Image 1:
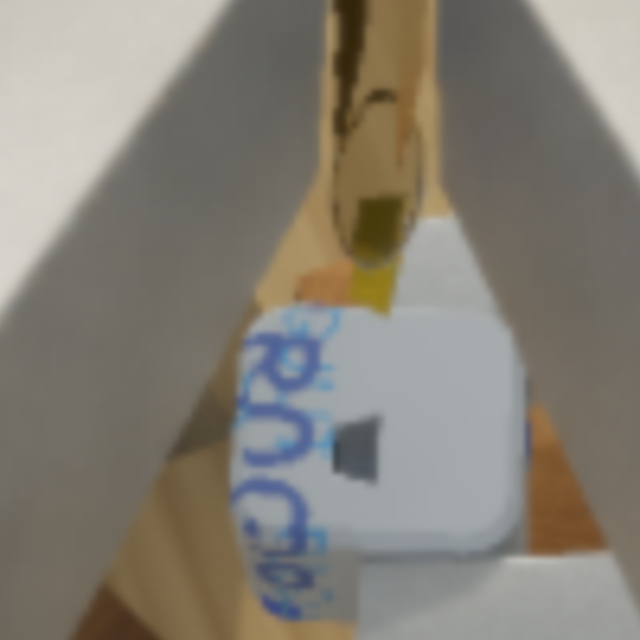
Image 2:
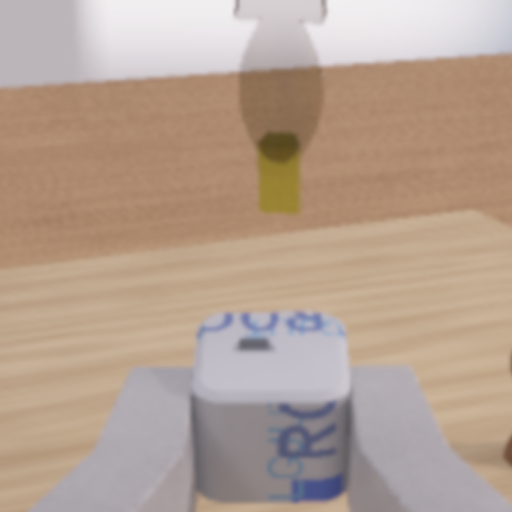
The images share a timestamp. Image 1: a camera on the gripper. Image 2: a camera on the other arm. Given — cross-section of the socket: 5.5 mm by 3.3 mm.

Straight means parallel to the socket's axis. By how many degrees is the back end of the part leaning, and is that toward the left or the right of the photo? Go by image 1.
4°, toward the right.
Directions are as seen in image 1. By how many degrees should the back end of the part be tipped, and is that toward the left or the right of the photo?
4°, toward the left.
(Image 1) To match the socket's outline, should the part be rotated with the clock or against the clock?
against
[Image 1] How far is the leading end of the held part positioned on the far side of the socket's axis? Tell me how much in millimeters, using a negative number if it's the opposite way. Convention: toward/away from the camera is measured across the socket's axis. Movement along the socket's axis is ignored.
3
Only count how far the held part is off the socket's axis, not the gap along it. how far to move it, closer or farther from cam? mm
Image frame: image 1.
closer, 3 mm
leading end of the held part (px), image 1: (375, 284)
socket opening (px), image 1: (355, 448)
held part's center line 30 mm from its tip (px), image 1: (381, 70)
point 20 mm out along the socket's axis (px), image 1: (337, 330)
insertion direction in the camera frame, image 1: [0.06, 0.60, 0.80]
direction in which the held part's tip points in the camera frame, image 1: [-0.01, 0.60, 0.80]
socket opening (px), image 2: (252, 343)
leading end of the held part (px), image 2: (280, 208)
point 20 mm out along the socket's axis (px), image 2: (250, 200)
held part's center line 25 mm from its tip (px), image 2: (280, 8)
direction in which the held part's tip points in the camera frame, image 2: [-0.01, 0.83, 0.56]
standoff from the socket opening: 20 mm
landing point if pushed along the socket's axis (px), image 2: (281, 353)
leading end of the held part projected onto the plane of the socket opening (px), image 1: (391, 404)
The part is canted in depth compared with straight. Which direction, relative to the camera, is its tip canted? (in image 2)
Away from the camera
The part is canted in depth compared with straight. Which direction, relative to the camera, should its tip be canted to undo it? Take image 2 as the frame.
Toward the camera
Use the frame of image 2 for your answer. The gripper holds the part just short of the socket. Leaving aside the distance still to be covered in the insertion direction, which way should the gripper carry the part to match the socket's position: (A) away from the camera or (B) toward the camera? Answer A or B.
A
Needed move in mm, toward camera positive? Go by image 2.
-2 mm
